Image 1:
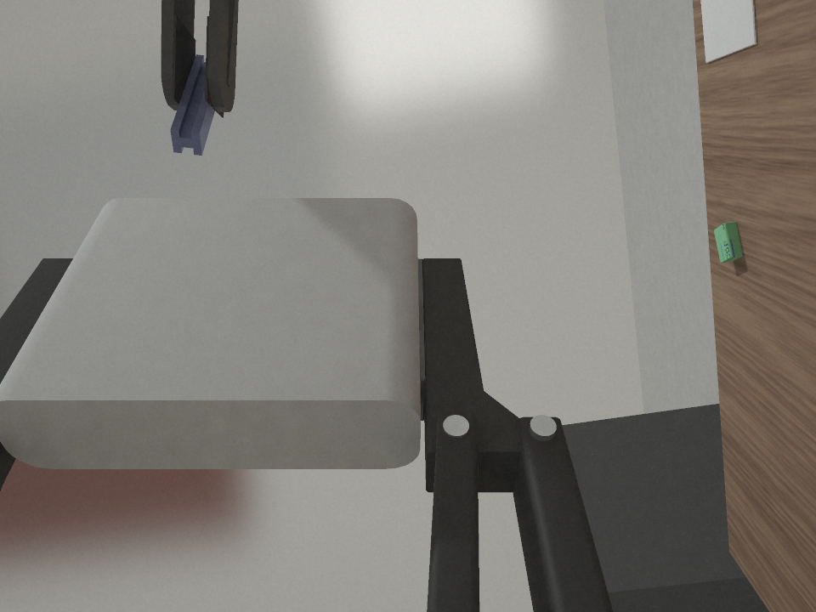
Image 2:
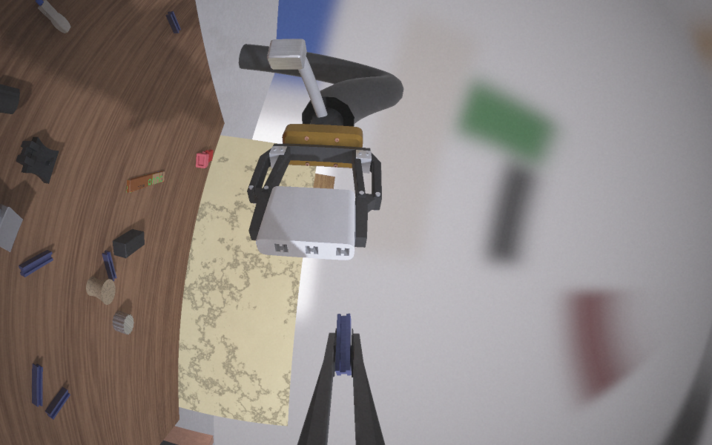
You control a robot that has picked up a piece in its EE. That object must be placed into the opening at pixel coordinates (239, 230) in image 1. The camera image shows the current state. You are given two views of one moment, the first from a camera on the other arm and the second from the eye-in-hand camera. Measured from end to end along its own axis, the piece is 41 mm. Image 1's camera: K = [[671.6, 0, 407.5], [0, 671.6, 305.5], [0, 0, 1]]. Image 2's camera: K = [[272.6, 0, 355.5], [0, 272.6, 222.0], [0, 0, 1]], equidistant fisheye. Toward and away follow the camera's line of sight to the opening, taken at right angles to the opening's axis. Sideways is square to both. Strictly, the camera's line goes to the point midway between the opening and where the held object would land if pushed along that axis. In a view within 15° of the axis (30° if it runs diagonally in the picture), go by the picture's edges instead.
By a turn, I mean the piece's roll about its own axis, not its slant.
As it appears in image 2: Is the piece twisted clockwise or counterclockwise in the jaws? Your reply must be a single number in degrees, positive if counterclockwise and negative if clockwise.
7
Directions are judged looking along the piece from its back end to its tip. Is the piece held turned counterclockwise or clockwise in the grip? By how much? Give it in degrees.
7 degrees counterclockwise
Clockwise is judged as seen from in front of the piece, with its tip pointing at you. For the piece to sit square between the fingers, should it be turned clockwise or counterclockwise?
Counterclockwise
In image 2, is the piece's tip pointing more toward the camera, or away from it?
Away
